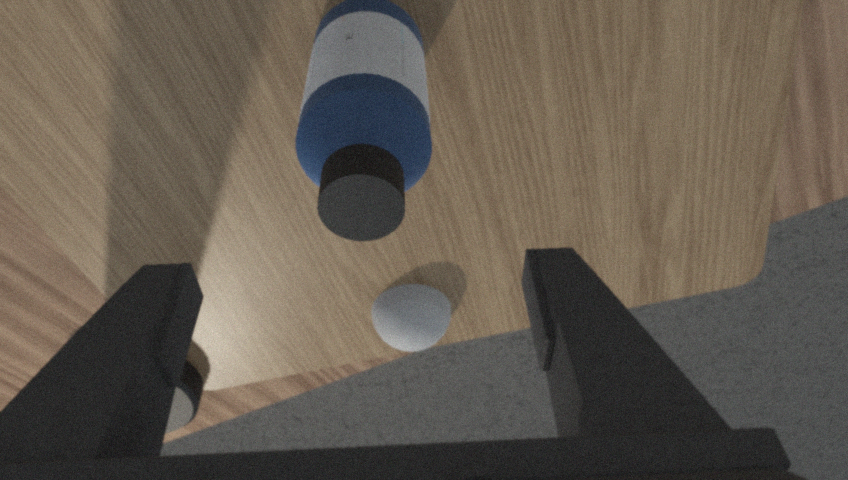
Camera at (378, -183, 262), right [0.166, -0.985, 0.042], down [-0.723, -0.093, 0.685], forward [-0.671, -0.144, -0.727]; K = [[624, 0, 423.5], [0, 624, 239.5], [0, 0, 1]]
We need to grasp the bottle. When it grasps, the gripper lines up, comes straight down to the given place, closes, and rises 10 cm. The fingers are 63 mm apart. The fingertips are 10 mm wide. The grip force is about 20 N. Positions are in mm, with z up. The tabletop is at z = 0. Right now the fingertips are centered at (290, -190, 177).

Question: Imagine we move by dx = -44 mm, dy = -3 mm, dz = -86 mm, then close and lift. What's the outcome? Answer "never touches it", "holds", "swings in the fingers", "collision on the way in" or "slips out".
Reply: holds
